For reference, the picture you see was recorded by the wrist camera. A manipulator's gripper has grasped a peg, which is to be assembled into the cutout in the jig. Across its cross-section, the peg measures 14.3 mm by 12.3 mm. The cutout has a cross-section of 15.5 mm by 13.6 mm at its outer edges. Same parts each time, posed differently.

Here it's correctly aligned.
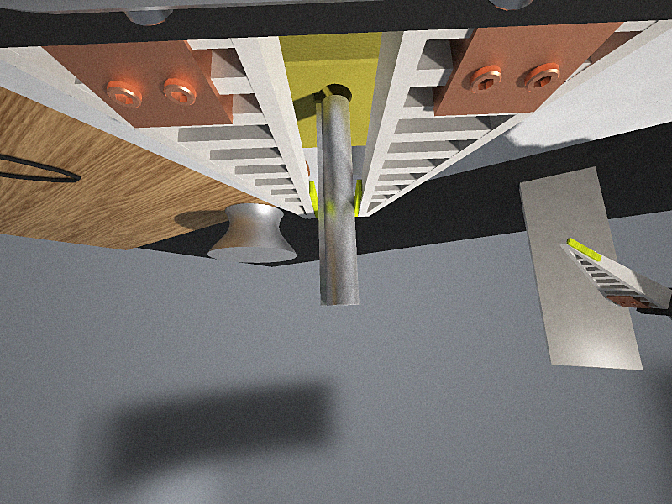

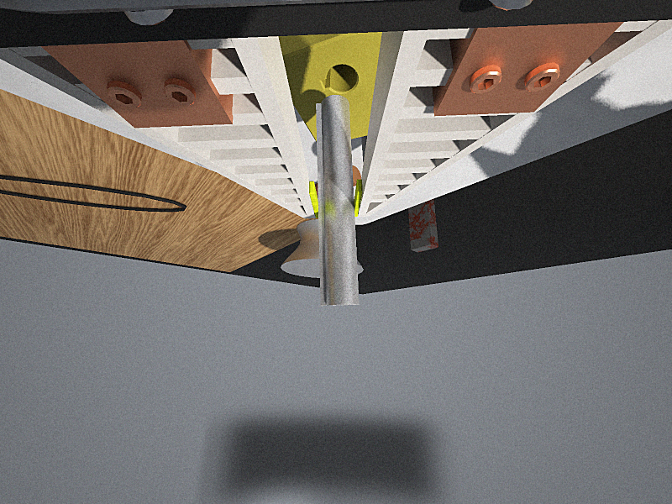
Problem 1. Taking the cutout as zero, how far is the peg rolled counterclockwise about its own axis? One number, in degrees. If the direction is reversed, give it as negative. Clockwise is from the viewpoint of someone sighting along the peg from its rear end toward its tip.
-18
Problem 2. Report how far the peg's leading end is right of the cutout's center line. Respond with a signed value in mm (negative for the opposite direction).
-3
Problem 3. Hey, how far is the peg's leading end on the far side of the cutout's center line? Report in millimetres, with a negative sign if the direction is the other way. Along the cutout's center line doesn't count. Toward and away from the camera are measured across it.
1
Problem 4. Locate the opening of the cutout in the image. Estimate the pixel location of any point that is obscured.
(341, 80)
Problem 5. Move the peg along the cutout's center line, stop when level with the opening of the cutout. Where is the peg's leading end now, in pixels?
(335, 82)
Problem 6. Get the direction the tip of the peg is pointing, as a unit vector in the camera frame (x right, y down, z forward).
[-0.03, -0.98, 0.19]
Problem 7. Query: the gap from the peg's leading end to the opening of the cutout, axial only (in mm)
13 mm

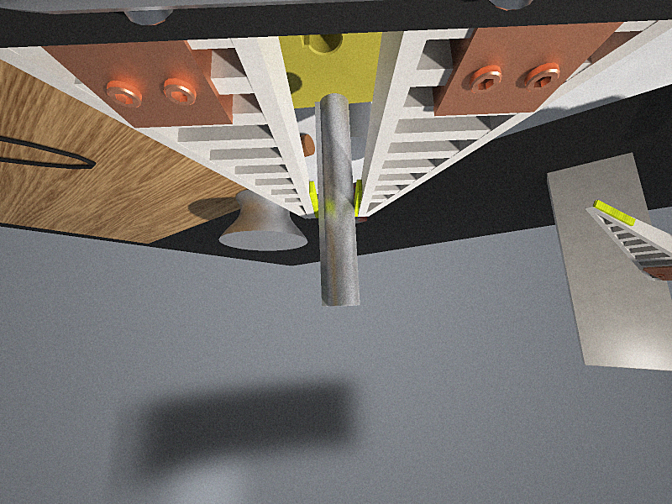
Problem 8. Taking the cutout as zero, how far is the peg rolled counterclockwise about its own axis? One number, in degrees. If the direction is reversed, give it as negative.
-5
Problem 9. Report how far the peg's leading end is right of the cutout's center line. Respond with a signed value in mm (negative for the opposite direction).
3
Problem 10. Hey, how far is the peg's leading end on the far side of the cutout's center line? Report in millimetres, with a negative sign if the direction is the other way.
10
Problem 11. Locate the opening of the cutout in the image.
(324, 39)
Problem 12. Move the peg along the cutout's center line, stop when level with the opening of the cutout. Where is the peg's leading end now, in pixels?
(332, 60)
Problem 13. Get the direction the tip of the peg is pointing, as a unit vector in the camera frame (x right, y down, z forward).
[-0.04, -0.98, 0.17]
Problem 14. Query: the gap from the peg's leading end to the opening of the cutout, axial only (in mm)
22 mm

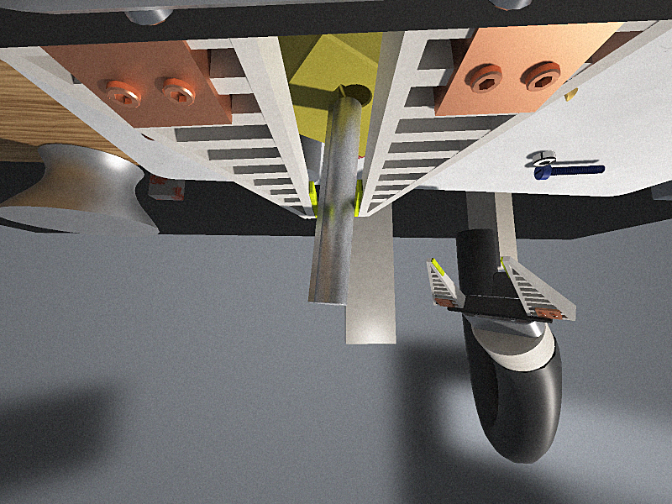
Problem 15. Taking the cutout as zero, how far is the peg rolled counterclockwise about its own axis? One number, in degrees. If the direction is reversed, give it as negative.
39
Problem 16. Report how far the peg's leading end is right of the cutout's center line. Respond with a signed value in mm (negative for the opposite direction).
-3
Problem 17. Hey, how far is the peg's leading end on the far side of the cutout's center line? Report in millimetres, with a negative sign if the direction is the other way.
4
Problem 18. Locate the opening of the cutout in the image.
(354, 97)
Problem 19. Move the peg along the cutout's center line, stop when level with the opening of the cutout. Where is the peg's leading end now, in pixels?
(347, 104)
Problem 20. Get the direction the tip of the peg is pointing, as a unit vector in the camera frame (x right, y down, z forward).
[0.08, -0.97, 0.23]
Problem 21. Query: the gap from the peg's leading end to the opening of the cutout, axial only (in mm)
1 mm

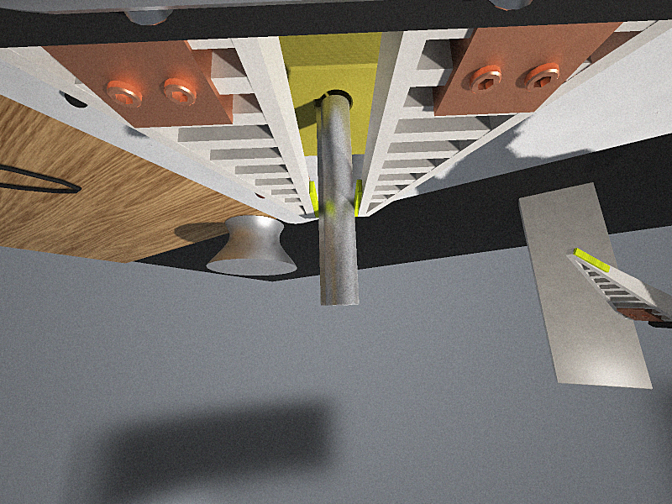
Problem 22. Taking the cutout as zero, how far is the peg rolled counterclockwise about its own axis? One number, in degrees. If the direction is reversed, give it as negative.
18
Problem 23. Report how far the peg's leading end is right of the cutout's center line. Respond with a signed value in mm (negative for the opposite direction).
0
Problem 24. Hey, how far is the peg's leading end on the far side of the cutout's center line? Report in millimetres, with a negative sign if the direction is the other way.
0
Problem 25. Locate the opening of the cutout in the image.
(335, 103)
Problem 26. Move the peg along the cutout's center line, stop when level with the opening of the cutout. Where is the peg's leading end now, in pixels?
(334, 104)
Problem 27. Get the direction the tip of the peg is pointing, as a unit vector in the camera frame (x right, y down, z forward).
[-0.03, -0.98, 0.19]
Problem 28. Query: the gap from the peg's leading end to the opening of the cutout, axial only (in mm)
0 mm

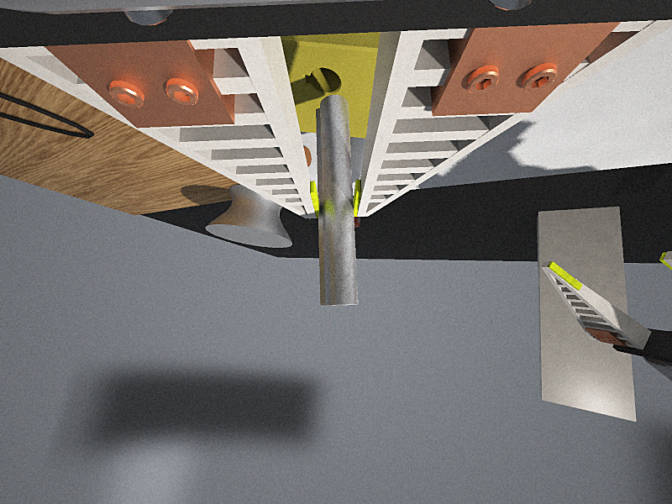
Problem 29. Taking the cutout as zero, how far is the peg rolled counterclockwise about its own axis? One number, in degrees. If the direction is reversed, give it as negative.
24
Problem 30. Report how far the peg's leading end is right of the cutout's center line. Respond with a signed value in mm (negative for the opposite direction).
6
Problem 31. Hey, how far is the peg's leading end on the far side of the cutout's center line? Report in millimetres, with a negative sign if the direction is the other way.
-2
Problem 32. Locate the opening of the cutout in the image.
(324, 82)
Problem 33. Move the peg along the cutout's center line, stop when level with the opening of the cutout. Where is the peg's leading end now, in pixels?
(337, 81)
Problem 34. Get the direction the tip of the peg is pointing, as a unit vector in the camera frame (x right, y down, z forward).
[-0.03, -0.98, 0.19]
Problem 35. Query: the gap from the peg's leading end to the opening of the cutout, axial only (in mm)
12 mm

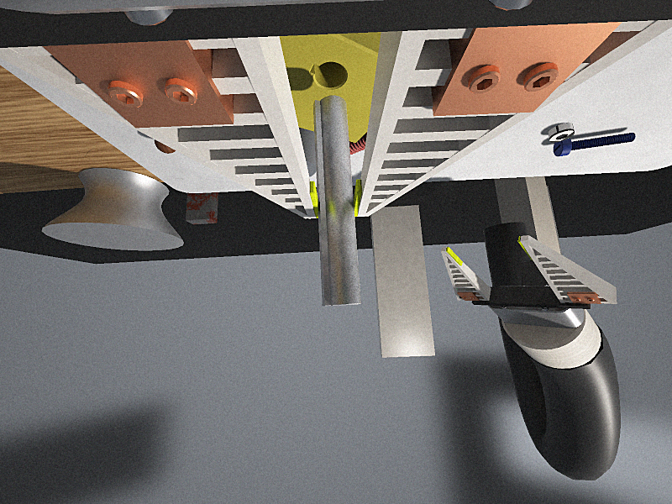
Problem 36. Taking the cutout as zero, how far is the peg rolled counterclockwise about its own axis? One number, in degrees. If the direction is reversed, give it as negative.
9
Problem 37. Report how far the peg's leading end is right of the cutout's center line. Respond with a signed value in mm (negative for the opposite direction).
0
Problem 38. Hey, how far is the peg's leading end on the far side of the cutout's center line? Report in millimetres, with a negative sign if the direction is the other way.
2
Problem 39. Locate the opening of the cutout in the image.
(330, 76)
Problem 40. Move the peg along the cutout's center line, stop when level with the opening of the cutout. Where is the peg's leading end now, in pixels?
(330, 80)
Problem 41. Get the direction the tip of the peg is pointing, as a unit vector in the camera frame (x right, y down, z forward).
[-0.06, -0.98, 0.20]
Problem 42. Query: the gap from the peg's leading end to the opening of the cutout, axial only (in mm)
13 mm
